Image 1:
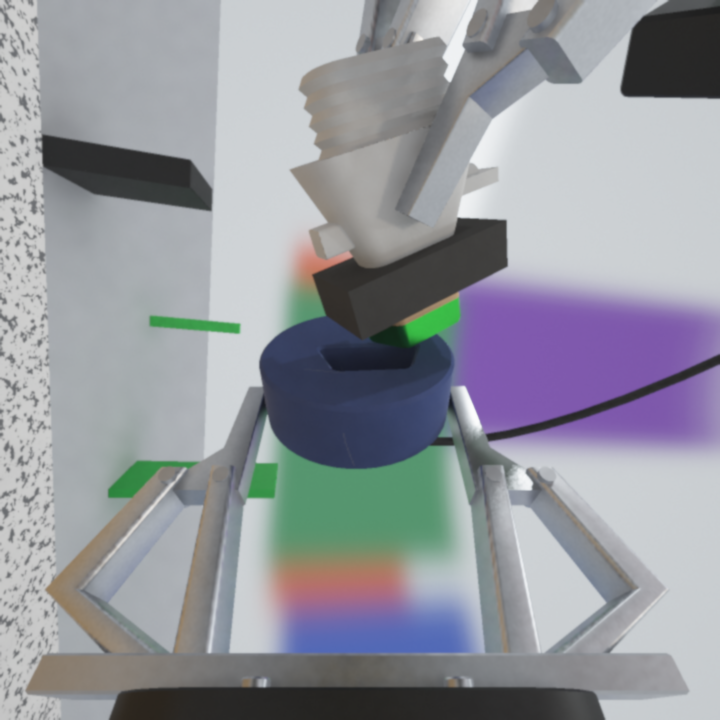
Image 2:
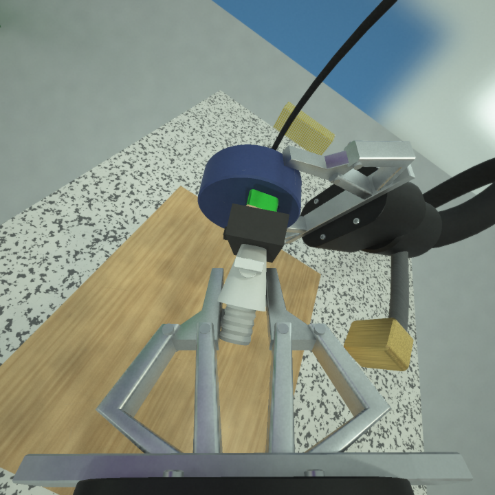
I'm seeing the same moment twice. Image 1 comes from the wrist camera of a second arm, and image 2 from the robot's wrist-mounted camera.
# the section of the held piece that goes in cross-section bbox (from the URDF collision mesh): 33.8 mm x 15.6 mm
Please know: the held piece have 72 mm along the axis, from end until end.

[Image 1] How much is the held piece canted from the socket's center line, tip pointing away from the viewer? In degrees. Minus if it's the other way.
4
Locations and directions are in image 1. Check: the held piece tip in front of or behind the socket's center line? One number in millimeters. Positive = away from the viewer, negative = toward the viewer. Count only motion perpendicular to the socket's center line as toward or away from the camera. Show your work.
Image 1: tip at (421,327), socket at (370,355)
Image 2: tip at (263,203), socket at (258,211)
Let g be the gap along the axis, d the offset away from image 1's camera, and s the offset to the right in image 1
s ≈ 16.7 mm
In image 1 it looks 9.8 mm out along the axis: 0.87 g + 0.49 d - 0.04 s = 9.8
In image 2 it looks 2.3 mm across the axis (right is positive): -0.82 d + 0.57 s = 2.3
Solving: g = 7.1 mm, d = 8.8 mm
So: 8.8
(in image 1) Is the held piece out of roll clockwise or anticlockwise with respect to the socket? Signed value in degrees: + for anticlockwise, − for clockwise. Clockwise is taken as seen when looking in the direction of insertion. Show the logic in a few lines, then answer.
Across its tip, its midline runs from (383,347) to (456,309)
Matched to the socket, that would run from (376,338) to (466,315)
So it's rolled about 25° anticlockwise
So: 25
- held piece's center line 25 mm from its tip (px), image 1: (408,256)
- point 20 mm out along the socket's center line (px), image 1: (370,299)
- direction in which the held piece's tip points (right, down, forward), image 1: [0.25, 0.81, 0.53]
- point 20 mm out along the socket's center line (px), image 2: (255,238)
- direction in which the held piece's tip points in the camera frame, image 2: [0.21, -0.96, 0.18]
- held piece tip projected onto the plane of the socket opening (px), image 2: (264,193)
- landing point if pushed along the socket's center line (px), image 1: (419,345)
